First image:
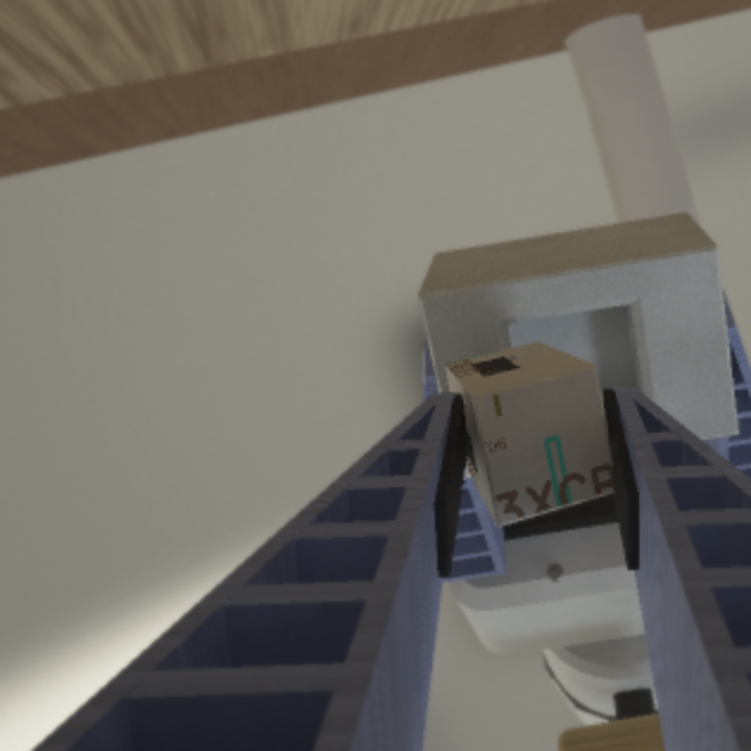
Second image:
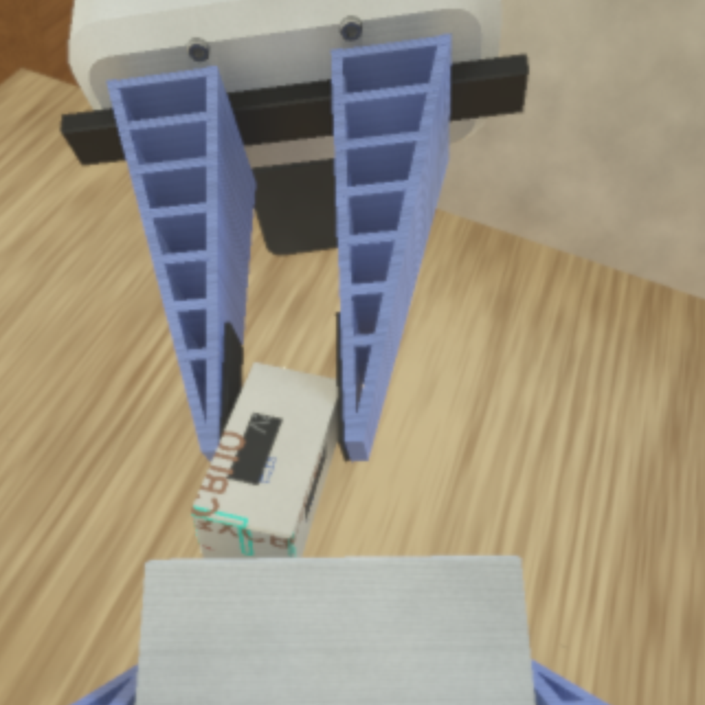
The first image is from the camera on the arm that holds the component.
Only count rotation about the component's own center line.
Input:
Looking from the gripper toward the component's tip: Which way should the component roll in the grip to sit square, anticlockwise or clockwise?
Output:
Clockwise
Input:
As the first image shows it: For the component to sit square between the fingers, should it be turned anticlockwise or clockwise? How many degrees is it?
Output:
Clockwise, 10.1 deg
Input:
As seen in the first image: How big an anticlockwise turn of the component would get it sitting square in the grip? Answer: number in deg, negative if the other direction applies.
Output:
-10.1
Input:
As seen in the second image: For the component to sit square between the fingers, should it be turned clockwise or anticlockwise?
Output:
Anticlockwise
